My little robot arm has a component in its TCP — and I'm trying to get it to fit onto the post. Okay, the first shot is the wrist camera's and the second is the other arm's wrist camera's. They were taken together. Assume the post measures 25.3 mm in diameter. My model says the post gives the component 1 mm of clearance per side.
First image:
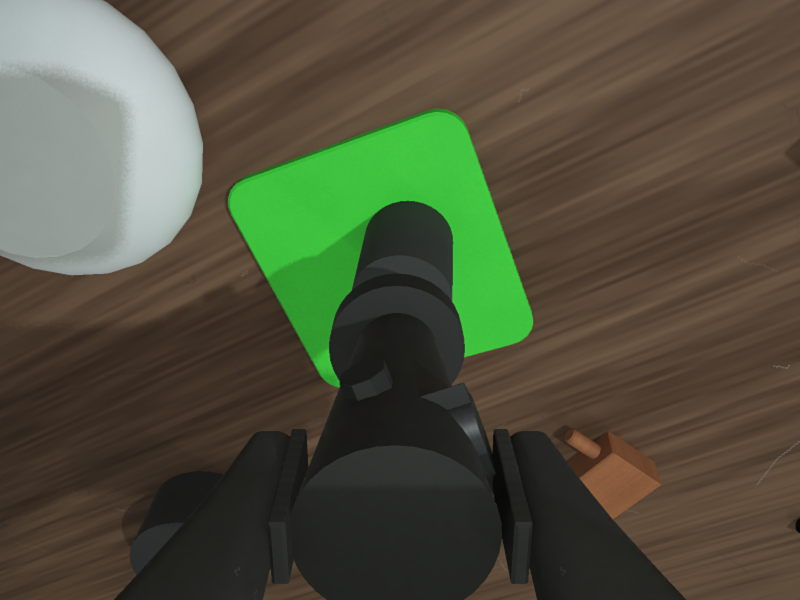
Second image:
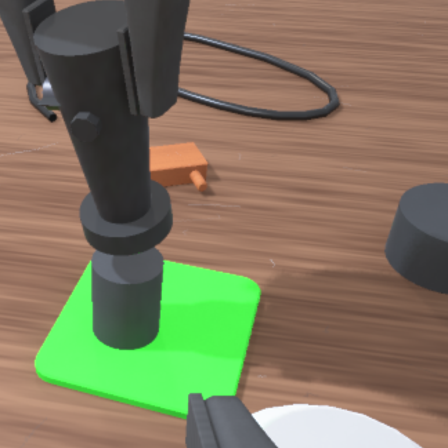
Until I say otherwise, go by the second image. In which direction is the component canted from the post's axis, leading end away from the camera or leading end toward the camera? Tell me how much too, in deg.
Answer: Away, 6.7°
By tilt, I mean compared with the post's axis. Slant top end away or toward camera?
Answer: away
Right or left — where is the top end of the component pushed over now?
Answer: It is pushed over to the left.
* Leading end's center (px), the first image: (397, 334)
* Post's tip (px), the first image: (401, 300)
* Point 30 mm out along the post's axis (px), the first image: (392, 374)
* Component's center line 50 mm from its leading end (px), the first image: (395, 455)
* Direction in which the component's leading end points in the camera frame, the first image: [0.00, -0.36, 0.93]
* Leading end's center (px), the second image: (128, 224)
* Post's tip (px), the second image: (127, 260)
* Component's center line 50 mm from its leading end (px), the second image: (102, 94)
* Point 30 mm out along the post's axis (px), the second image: (130, 187)
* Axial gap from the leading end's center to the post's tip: 16 mm
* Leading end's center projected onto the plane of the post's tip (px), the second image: (126, 261)
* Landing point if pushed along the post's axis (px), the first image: (401, 298)
